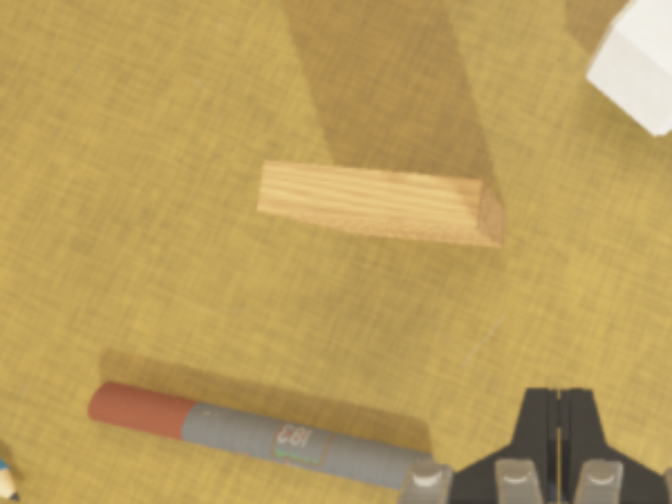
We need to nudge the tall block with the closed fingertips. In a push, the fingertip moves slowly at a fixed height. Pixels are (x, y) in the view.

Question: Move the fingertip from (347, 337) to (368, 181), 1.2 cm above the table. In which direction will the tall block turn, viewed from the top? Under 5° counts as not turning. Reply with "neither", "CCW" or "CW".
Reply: CW

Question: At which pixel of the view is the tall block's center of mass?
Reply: (406, 212)

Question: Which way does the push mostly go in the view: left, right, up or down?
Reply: up
